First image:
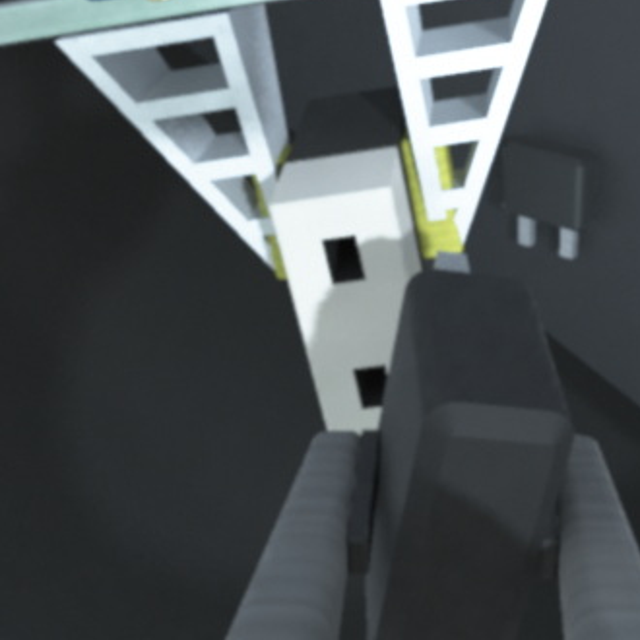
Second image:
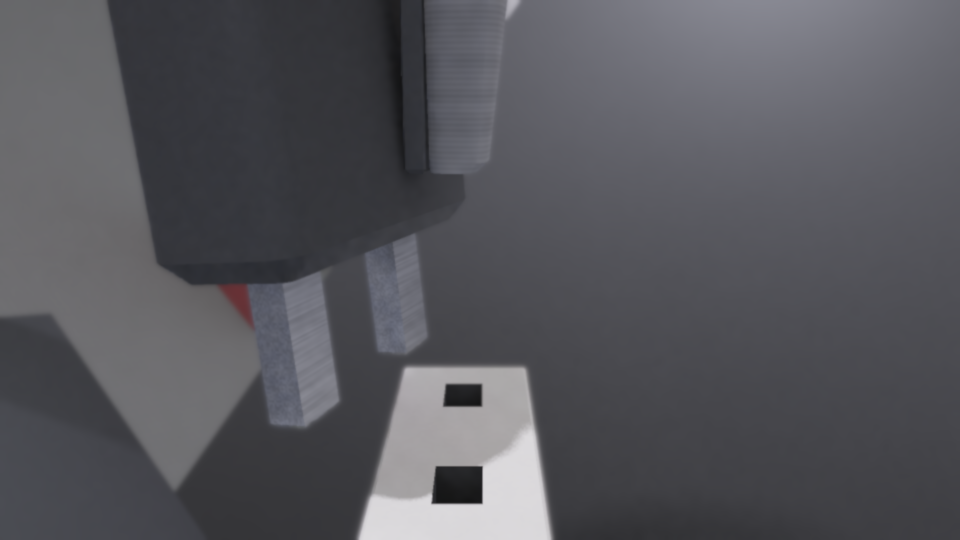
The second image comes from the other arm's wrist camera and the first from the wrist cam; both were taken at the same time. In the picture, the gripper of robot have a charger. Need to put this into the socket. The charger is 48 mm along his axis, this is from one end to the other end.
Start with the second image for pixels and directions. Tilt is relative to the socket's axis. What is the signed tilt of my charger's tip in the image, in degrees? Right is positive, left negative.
5°
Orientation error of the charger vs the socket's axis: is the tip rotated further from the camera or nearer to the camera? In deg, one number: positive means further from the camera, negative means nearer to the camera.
-4
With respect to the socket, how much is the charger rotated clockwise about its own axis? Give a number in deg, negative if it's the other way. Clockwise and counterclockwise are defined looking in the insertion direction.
20
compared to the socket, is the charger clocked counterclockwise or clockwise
clockwise
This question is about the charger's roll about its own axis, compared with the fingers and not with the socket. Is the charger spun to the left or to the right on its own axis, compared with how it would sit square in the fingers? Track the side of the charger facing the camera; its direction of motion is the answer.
left
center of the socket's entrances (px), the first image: (359, 325)
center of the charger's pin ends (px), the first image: (432, 337)
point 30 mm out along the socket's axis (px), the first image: (339, 441)
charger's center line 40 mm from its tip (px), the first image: (461, 523)
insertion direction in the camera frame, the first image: [0.00, -0.46, 0.89]
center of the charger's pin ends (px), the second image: (361, 378)
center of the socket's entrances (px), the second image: (461, 433)
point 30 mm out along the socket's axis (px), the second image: (459, 177)
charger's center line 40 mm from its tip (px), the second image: (310, 13)
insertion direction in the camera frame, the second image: [0.00, 0.97, 0.25]
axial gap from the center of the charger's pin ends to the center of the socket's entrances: 7.1 mm
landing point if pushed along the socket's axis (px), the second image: (363, 434)
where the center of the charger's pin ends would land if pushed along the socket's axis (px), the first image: (434, 313)
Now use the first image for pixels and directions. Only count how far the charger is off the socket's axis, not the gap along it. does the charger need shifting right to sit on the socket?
no
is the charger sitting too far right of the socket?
yes
